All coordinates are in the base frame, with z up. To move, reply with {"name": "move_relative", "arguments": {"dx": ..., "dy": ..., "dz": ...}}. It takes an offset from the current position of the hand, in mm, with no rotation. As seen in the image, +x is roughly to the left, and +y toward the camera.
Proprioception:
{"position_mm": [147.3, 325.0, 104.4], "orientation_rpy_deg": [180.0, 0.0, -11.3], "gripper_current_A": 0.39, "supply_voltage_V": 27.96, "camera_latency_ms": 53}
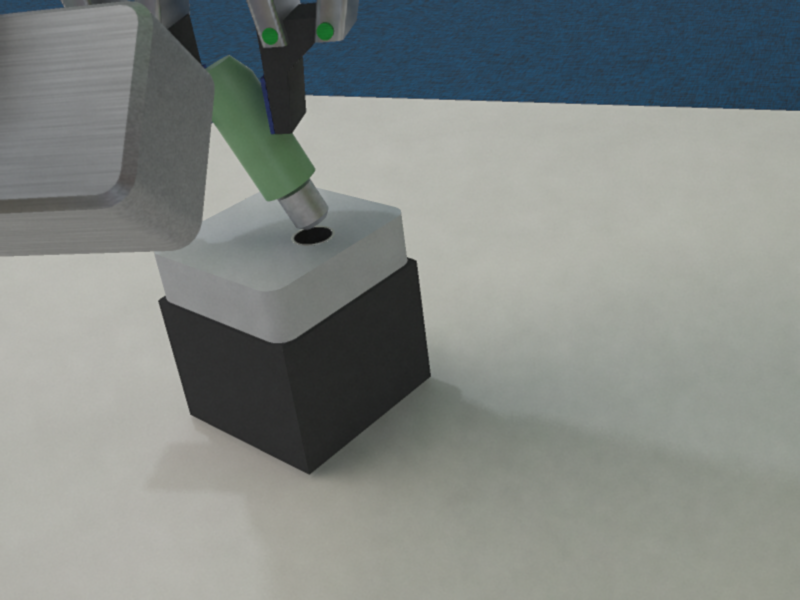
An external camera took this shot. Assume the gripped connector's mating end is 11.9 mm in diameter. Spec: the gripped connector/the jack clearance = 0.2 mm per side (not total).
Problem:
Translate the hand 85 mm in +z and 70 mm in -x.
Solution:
{"name": "move_relative", "arguments": {"dx": -70.0, "dy": 0.0, "dz": 85.0}}
